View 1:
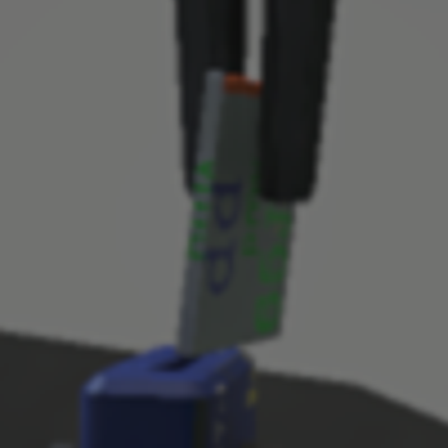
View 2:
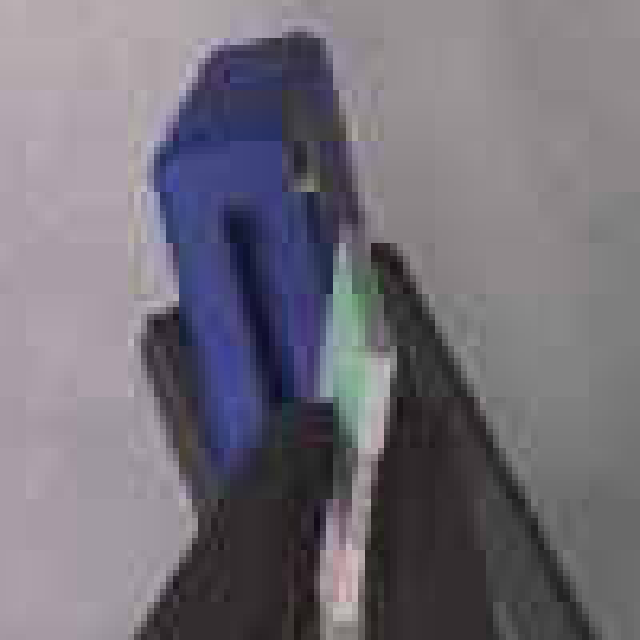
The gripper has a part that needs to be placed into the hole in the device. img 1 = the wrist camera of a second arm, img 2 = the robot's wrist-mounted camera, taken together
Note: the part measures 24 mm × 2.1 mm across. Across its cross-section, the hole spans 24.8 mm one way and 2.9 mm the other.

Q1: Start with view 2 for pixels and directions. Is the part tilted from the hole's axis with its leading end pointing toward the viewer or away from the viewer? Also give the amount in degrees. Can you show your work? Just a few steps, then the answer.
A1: If it were straight, the part would be seen about 20° from end-on
It's seen about 22° from end-on
Its rear end leans 22 - 20 = 2° away from the viewer, so its leading end points toward the viewer
Final answer: toward, 2°
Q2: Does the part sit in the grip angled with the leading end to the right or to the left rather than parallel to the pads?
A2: left
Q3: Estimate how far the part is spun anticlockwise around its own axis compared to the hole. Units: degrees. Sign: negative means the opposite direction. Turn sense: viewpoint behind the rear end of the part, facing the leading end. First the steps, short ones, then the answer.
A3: Across its leading end, its midline runs from (324,345) to (346,347)
Matched to the hole, that would run from (324,348) to (346,343)
So it's rolled about 19° clockwise
Final answer: -19
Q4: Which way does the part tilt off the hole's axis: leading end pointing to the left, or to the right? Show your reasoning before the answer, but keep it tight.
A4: Leading end at (335,346)
30 mm back along its center line: (361,484)
If it were straight, that would be at (318,471)
The difference has a component of 45.1 px to the right
At about 12.41 px/mm, that's 45.1 / 12.41 = 3.6 mm
Its rear end leans asin(3.6 / 30) = 7° that way, so its leading end points to the left
Final answer: left
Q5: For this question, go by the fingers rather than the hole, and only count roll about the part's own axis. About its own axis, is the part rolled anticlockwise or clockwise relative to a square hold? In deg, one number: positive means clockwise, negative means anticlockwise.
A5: 7
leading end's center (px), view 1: (230,346)
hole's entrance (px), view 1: (181,360)
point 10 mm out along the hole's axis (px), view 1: (182,279)
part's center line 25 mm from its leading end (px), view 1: (255,139)
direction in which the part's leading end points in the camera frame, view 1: [-0.12, 0.99, 0.08]
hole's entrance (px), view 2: (267,334)
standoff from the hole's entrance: 2.1 mm
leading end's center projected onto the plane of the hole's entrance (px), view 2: (336,338)
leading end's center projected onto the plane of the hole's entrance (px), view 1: (230,363)
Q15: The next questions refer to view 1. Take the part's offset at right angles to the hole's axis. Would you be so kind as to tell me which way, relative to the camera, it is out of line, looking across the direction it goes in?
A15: Toward the camera
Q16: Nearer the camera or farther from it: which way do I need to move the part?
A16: Farther from it.
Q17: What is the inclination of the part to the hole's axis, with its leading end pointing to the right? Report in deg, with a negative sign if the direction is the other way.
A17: -5
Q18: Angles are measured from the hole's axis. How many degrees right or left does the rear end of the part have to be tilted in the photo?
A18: 5° left.
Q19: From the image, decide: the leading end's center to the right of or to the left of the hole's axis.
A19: right
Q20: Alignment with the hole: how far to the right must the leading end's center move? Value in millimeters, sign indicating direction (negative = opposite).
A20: -6.0
